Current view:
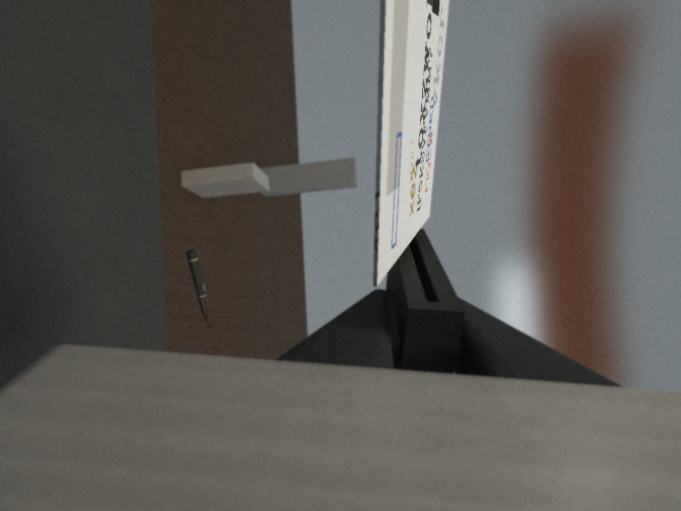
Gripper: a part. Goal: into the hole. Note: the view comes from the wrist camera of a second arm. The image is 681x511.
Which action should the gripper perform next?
Swing the part's tail end 3 degrees right and 4 degrees away from the camera, pivoting on its tip. Twist it 18 degrees counterclockwise, as seen from its tail end. Move the part 3.2 mm right and 2.6 mm towards the camera. Then guide it straight in.
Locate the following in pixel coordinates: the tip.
(406, 244)
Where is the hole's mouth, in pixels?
(418, 257)
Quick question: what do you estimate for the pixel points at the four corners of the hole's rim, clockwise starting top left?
(405, 230), (412, 231), (439, 301), (427, 300)
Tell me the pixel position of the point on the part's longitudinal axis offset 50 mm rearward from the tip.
(422, 9)
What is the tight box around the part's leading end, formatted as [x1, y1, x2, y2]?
[375, 217, 428, 284]
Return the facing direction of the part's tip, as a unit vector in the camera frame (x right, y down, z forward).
[0.03, 0.88, 0.48]
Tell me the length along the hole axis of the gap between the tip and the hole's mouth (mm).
2.4 mm
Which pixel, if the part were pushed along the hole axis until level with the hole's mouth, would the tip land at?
(405, 253)
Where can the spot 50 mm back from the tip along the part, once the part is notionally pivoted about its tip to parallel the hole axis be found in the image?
(433, 12)
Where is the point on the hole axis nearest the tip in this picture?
(419, 248)
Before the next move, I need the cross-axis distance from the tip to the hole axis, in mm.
4.2 mm
